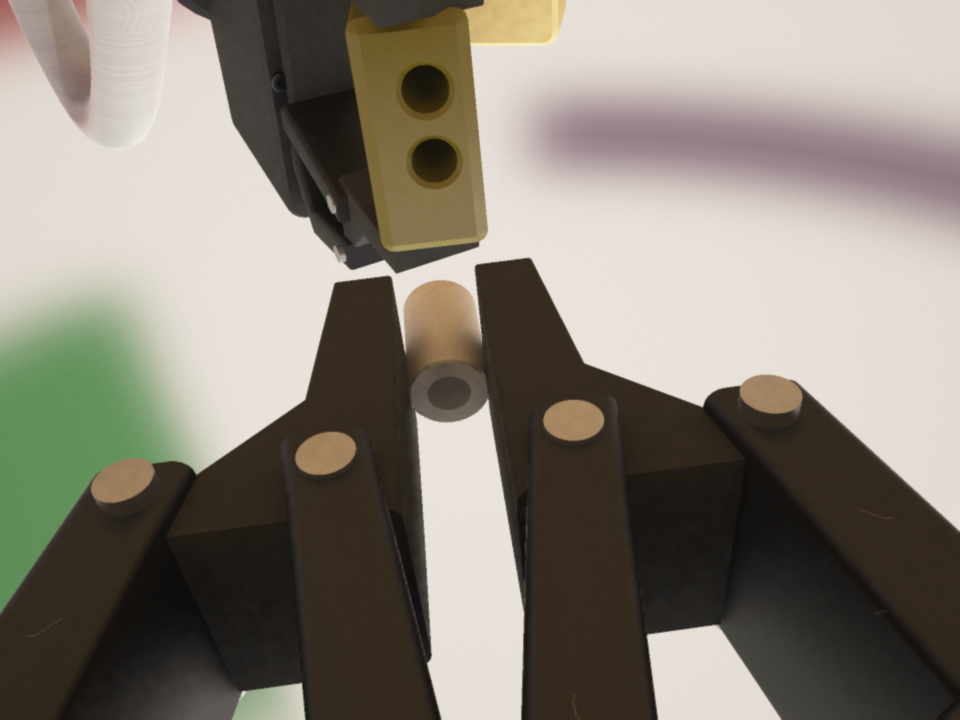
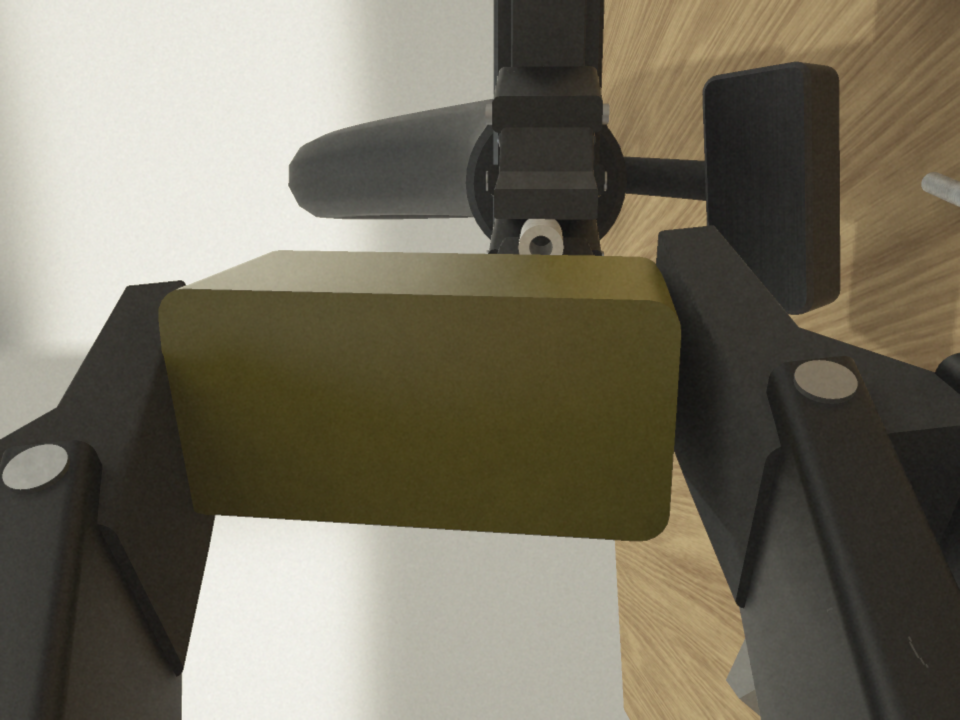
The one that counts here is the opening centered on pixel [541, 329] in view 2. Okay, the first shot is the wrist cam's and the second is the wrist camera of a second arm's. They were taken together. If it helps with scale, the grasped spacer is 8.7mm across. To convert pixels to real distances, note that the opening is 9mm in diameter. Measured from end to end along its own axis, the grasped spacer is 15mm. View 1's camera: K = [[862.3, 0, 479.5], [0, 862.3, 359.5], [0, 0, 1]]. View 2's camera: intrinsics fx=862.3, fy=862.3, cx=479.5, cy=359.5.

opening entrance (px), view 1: (425, 91)
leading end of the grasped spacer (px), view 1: (439, 310)
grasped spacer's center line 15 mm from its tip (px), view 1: (448, 390)
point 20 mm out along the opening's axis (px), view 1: (428, 127)
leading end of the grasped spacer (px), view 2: (540, 247)
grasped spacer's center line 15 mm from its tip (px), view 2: (541, 235)
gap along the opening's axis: 70.1 mm
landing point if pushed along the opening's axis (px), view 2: (497, 332)
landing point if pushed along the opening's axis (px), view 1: (426, 118)
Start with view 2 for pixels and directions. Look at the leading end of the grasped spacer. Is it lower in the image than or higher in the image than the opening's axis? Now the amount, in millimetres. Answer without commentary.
lower, 0.5 mm
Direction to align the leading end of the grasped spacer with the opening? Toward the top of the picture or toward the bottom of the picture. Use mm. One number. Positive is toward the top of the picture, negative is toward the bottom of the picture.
+0.5
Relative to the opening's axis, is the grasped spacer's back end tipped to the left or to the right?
left
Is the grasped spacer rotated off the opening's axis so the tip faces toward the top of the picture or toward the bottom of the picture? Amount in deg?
down, 1.2°
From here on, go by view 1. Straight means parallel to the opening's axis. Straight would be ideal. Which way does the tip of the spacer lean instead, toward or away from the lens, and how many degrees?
Toward the lens, 3.7°
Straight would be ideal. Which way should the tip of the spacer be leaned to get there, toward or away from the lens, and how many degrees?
Away from the lens, 3.7°
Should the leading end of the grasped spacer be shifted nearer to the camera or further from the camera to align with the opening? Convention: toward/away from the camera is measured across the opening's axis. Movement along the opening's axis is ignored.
nearer
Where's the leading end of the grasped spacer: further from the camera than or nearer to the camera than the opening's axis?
further
